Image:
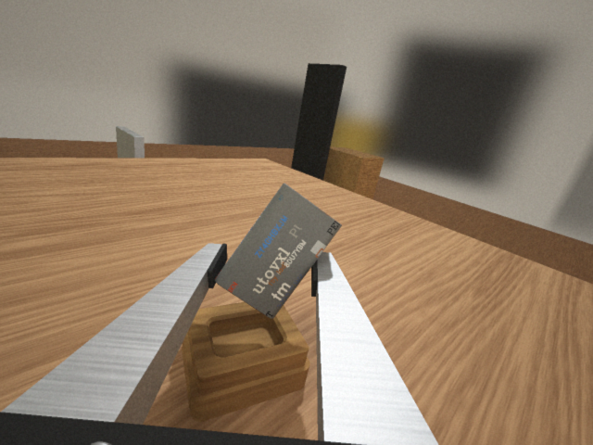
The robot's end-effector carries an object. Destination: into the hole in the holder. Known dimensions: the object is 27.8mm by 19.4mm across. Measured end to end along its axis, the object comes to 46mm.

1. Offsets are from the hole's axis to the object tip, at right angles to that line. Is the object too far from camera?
Yes
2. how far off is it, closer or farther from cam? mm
farther, 3.6 mm
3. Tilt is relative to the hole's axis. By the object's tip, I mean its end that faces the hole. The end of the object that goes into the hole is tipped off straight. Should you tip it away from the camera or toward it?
away
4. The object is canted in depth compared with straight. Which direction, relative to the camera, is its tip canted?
Toward the camera
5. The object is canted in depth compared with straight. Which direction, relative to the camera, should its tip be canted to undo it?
Away from the camera
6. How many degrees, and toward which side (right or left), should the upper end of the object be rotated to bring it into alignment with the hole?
28° to the left
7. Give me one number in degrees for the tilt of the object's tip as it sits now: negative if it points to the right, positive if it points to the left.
+28°
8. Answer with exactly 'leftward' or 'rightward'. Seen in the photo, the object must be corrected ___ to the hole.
rightward
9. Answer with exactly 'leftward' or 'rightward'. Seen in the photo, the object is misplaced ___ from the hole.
leftward
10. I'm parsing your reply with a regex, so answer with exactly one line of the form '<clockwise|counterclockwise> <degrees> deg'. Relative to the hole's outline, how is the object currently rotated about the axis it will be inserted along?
clockwise 28 deg
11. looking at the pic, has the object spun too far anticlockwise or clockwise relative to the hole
clockwise
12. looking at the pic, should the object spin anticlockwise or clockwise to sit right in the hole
anticlockwise
